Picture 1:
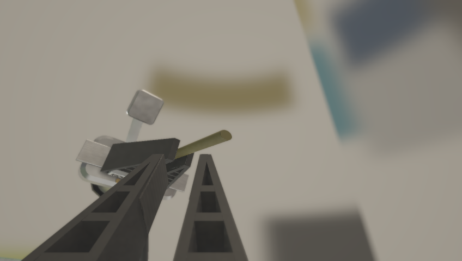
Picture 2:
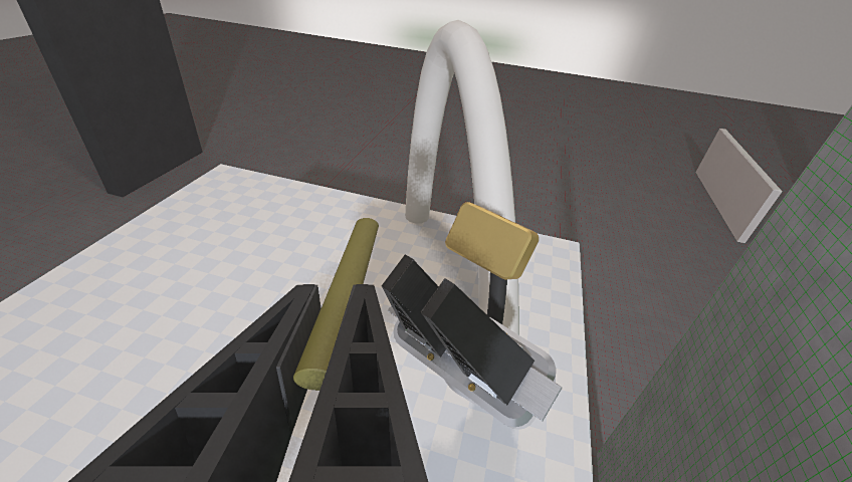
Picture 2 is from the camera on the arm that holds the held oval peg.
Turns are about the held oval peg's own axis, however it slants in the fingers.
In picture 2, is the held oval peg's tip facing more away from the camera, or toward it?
Away
